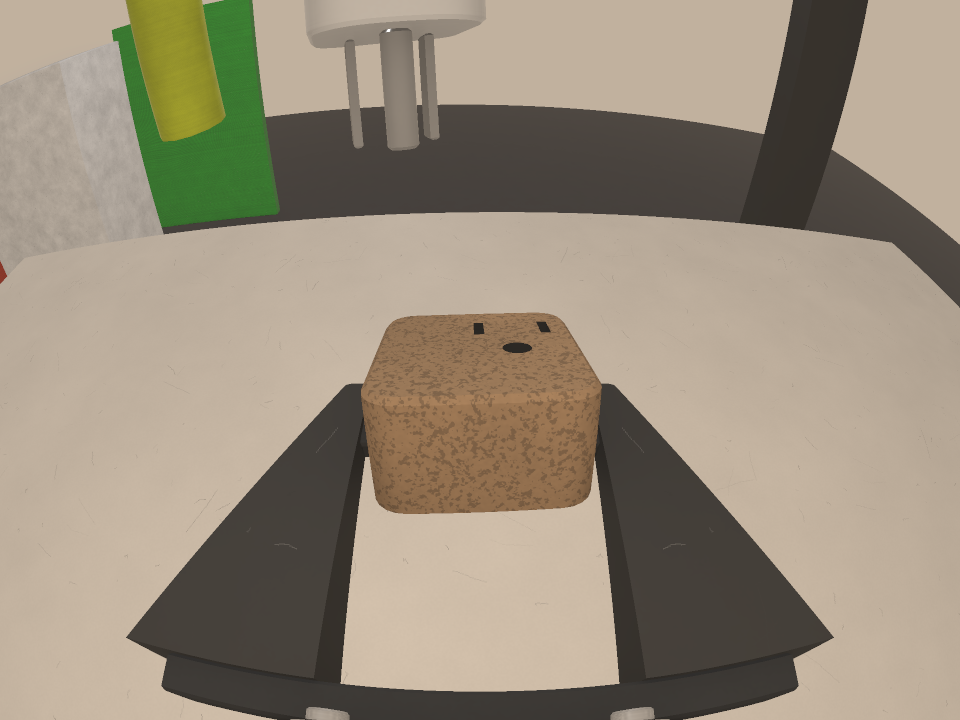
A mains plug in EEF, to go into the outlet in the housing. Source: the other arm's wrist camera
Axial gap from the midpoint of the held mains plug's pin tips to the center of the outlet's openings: 35.1 mm
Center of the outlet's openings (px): (513, 336)
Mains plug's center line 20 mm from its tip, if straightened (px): (396, 27)

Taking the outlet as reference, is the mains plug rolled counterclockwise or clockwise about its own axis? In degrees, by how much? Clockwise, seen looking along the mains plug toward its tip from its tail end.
Counterclockwise, 14 degrees
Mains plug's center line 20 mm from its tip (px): (390, 24)
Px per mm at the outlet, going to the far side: 1.9

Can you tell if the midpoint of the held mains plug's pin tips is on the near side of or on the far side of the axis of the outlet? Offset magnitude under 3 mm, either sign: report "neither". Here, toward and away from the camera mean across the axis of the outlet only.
Near side

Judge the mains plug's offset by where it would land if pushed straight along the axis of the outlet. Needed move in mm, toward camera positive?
-4.4 mm

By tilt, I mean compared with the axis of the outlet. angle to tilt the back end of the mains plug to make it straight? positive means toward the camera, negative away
-9°
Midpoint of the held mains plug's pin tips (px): (399, 144)

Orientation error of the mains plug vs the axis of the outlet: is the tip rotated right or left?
Right

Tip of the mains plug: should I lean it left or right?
Left.
